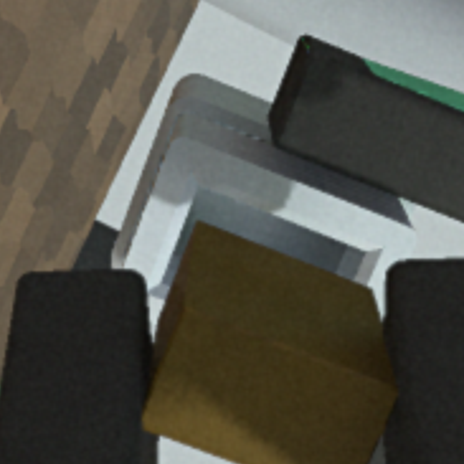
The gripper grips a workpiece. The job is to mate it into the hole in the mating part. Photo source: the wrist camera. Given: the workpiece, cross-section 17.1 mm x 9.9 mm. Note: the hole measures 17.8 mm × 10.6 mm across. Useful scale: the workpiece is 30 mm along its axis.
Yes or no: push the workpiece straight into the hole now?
Yes. It's lined up and straight, so slide it straight in.

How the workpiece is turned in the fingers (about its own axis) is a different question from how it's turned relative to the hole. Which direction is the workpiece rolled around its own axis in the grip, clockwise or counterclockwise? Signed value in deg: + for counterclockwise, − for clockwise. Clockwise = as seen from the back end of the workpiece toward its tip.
-23.7

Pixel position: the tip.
(264, 302)

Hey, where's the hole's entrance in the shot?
(263, 270)

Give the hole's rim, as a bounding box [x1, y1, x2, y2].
[159, 187, 367, 350]

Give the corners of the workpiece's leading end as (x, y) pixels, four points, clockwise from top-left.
(196, 218), (372, 287), (330, 383), (157, 317)

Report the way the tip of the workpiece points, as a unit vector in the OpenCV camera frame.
[0.00, -0.35, 0.94]

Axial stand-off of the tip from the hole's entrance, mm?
Hard to tell from nearly end-on: about 0 to 15 mm. A look from the side would settle it.

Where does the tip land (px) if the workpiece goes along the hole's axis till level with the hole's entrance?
(263, 270)

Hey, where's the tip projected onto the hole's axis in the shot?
(264, 302)
